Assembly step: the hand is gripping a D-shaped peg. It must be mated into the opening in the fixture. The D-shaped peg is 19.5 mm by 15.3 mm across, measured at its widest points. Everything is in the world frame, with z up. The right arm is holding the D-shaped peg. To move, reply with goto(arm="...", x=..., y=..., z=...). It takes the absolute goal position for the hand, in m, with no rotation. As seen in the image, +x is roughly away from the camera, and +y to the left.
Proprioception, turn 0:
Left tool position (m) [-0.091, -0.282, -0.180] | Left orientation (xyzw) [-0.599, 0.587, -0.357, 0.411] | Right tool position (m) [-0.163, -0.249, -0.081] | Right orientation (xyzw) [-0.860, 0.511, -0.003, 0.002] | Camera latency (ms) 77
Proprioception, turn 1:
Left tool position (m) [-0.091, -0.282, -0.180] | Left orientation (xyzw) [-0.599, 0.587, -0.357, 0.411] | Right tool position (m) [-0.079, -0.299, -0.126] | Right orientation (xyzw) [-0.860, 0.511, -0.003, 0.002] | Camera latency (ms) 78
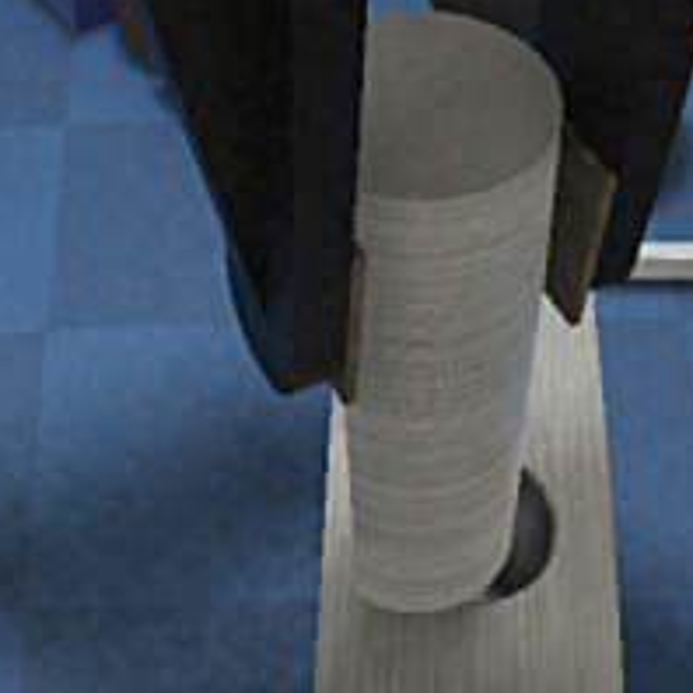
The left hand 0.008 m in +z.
goto(arm="left", x=-0.091, y=-0.282, z=-0.172)
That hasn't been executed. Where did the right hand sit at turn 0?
[-0.163, -0.249, -0.081]
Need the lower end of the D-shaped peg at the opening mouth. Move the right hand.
goto(arm="right", x=-0.077, y=-0.304, z=-0.127)
